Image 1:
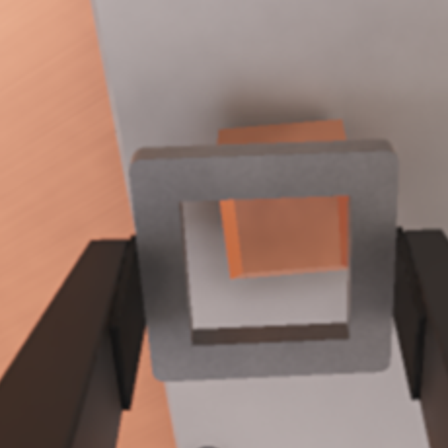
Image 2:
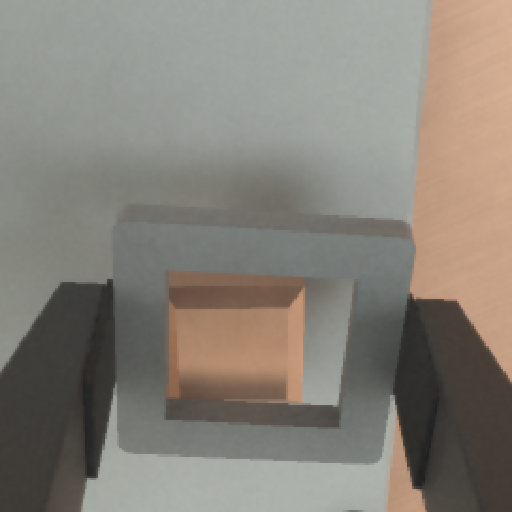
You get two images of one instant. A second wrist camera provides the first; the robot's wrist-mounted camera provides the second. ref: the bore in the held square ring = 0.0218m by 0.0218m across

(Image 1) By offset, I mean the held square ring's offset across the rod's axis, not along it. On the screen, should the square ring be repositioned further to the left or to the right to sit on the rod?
It should be repositioned further to the right.
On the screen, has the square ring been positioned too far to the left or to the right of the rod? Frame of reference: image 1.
It has been positioned too far to the left.
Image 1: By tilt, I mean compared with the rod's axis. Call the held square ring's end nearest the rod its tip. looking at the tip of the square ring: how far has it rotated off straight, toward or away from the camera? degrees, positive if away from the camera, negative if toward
+2°
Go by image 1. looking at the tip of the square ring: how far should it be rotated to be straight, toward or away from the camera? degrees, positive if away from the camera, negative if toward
-2°
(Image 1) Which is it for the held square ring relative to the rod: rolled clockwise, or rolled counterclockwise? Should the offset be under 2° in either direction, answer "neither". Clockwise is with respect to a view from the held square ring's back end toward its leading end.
clockwise
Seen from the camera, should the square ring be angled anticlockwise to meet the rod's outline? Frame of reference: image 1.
Yes
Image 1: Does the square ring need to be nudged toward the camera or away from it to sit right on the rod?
Toward it
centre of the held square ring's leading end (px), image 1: [267, 258]
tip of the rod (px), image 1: [288, 226]
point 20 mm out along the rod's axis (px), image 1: [293, 309]
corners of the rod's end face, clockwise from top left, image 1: [231, 184], [336, 175], [341, 265], [242, 273]
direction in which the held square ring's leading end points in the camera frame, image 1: [-0.06, -0.49, 0.87]
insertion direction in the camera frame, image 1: [-0.04, -0.53, 0.85]
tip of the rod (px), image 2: [233, 355]
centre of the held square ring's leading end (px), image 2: [258, 332]
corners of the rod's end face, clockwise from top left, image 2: [175, 309], [288, 308], [287, 399], [180, 400]
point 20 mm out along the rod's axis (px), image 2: [230, 458]
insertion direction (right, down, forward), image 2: [-0.03, -0.54, 0.84]
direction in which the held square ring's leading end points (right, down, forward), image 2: [-0.02, -0.58, 0.82]
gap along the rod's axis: 0.10 cm
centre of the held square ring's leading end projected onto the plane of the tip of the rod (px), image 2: [258, 327]
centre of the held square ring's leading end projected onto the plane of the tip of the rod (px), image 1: [267, 254]
